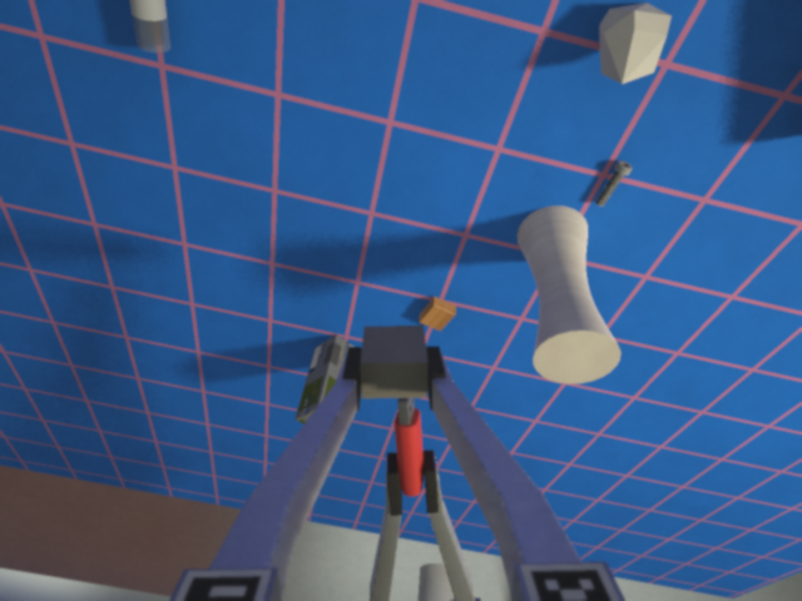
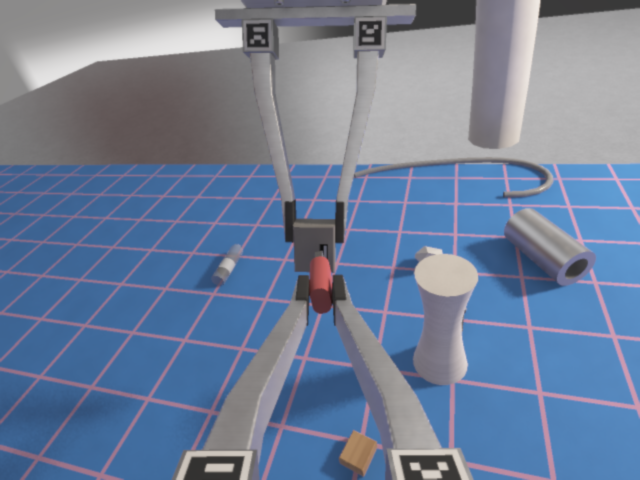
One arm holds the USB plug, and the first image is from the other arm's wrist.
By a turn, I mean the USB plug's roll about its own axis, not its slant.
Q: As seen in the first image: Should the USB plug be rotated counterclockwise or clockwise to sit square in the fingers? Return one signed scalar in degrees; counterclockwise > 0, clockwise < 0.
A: 12
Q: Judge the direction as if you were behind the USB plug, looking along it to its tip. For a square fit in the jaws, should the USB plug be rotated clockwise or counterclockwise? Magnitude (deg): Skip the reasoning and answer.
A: clockwise, 12°
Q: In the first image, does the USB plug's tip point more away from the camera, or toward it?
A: toward
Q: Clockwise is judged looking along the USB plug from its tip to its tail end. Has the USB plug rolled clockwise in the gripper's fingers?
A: yes
